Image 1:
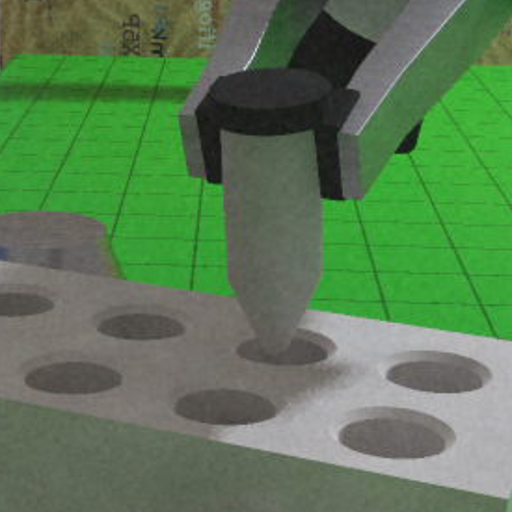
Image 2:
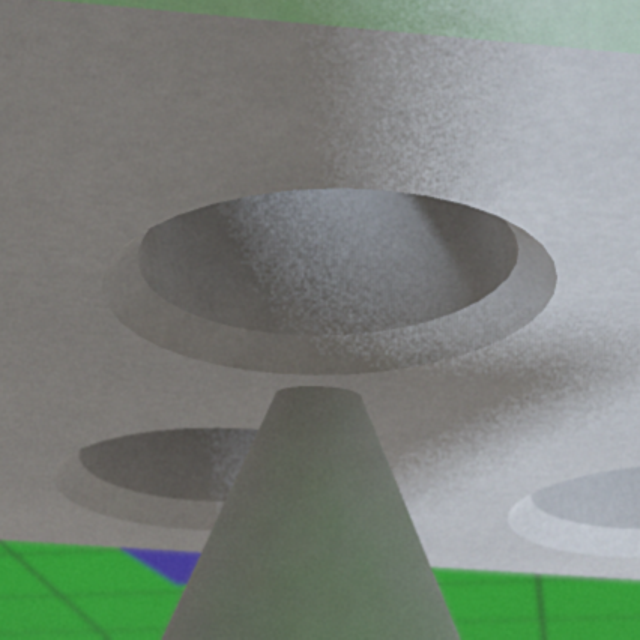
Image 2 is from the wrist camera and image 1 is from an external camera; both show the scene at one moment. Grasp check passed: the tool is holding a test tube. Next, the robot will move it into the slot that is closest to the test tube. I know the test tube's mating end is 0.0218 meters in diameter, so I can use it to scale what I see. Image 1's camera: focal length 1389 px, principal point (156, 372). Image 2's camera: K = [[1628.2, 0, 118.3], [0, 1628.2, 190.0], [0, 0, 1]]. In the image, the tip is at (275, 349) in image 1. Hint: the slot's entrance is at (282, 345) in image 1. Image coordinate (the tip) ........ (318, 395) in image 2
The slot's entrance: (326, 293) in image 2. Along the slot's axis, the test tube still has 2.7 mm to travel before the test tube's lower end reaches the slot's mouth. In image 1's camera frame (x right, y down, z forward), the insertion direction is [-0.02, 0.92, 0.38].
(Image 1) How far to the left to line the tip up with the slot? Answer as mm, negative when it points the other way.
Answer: -1.5

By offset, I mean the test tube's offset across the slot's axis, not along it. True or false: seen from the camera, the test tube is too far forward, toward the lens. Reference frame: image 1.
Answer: True

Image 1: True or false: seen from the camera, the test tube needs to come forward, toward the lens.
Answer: False

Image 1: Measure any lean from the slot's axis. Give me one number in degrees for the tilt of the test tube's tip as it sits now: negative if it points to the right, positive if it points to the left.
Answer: -4°

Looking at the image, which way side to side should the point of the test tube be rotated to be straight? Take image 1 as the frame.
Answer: Left

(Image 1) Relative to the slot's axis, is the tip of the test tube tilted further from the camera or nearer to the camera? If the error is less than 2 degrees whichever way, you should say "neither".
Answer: Further

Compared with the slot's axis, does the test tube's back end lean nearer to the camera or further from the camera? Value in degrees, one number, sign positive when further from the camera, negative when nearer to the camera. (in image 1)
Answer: -8

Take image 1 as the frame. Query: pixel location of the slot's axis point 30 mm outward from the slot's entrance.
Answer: (288, 227)

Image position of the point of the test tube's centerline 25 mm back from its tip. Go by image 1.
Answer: (273, 254)

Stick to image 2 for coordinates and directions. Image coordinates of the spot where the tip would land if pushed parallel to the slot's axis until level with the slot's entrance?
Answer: (317, 356)

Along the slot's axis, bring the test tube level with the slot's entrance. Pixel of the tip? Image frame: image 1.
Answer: (275, 359)
